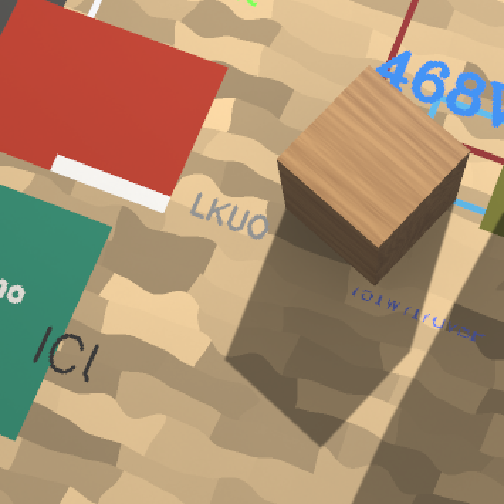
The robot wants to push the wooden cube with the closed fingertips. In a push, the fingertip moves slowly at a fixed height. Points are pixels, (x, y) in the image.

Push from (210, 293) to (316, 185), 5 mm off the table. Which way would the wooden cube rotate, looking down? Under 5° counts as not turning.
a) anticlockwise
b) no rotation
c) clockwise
c
